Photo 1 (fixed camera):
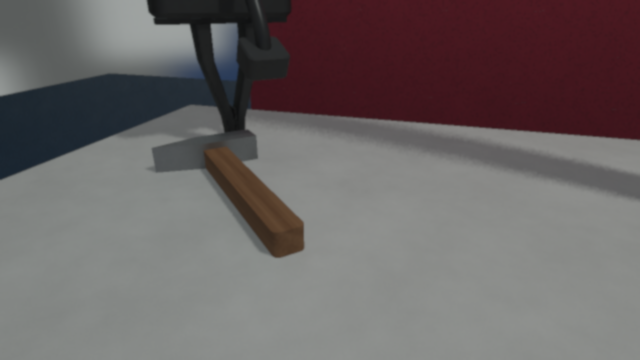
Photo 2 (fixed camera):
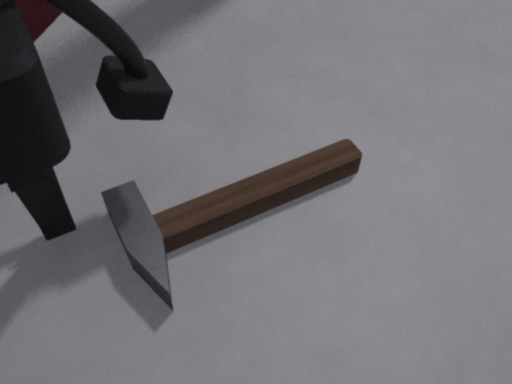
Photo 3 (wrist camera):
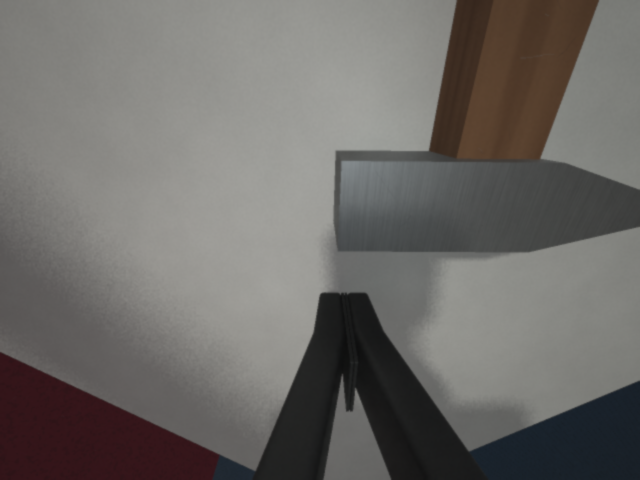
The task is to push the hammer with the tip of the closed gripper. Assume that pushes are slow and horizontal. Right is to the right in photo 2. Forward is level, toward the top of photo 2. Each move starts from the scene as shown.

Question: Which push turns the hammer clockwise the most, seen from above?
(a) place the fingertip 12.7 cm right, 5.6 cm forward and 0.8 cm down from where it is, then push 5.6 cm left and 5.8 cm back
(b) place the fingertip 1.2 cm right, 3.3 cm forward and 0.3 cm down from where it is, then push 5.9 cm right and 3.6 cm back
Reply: (a)
